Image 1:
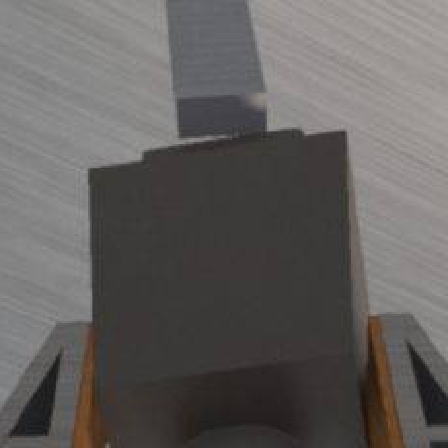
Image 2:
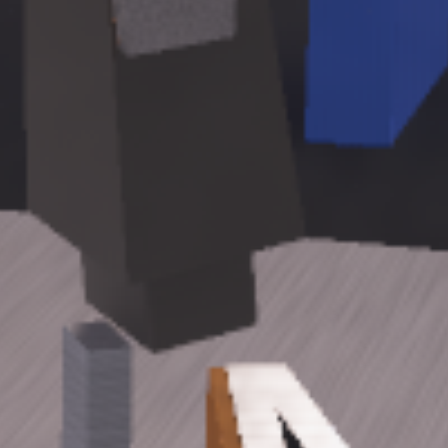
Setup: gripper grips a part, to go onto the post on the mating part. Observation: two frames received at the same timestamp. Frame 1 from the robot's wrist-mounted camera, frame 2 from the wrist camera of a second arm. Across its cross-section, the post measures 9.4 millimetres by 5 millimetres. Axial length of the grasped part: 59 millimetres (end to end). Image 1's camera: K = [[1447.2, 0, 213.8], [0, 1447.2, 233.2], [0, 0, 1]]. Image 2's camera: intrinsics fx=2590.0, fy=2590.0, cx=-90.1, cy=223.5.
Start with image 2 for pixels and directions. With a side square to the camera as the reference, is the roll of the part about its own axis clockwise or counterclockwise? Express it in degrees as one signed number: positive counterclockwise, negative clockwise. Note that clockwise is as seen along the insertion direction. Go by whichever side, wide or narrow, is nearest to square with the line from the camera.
25
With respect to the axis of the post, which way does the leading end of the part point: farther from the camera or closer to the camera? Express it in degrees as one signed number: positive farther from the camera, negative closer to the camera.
6
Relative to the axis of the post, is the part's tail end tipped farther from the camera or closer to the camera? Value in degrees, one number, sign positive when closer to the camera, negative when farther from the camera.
6
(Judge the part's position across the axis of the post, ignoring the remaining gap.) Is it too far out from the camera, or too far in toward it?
Too far out from the camera, 3.3 mm.
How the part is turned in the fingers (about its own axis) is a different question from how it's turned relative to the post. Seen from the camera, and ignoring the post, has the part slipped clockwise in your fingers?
No
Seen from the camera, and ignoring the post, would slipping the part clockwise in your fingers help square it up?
Yes
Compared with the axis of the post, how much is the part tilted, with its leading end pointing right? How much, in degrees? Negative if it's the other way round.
6
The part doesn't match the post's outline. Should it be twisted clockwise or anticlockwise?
clockwise
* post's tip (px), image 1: x=222, y=116
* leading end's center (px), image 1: x=231, y=191
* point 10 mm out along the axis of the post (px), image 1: x=230, y=170
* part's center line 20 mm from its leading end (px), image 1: x=234, y=289
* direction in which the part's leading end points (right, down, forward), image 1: [0.00, -0.49, 0.87]
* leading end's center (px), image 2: x=170, y=313
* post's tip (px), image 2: x=97, y=335
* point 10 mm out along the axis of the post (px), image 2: x=98, y=247
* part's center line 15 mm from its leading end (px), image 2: x=159, y=186
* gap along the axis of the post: 1.7 mm
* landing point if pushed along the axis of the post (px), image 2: x=169, y=327
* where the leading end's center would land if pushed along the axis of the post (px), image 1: x=230, y=182
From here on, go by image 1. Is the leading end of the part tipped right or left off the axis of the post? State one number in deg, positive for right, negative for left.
3
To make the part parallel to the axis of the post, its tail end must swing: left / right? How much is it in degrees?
3° right
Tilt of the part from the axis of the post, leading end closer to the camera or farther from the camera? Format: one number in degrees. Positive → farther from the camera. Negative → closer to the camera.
8
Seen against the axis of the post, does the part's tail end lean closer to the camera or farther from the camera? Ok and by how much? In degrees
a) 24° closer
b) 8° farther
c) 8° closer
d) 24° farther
c
